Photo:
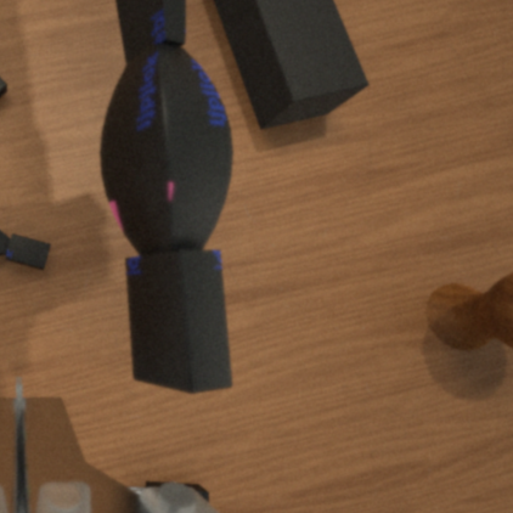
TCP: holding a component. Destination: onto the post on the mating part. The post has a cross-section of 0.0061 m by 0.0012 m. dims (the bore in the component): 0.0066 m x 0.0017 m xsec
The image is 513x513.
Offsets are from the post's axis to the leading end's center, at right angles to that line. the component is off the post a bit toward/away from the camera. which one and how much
toward, 14.8 mm
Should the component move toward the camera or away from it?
away
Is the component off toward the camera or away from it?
toward
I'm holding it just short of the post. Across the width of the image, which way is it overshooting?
To the right.
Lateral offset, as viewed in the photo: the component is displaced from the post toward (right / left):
Right
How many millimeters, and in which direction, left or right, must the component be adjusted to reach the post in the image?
28.3 mm, left
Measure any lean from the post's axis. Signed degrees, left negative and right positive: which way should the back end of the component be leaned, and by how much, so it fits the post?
+2°
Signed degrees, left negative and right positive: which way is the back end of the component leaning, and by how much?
-2°
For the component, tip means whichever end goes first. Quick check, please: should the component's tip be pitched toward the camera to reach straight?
No
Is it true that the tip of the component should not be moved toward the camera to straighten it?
Yes
